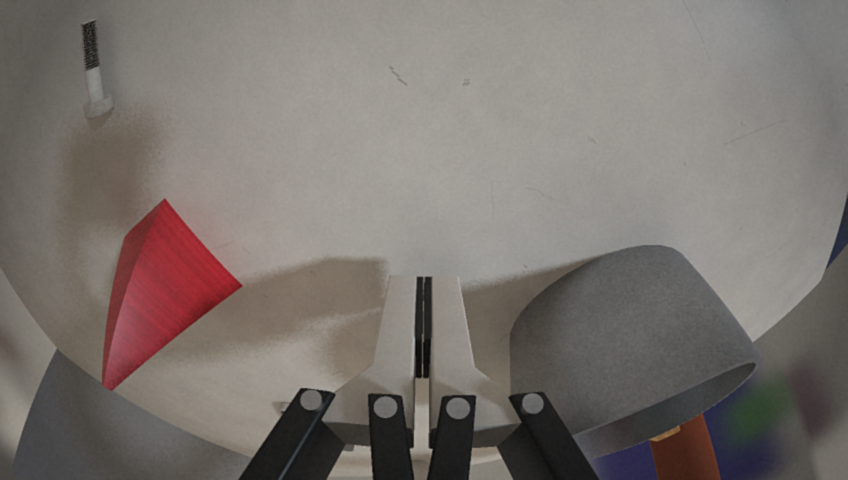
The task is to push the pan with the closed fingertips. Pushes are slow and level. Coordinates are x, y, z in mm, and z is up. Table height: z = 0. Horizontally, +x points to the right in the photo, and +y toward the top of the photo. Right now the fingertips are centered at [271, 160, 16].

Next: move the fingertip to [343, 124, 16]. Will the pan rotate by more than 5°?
No.
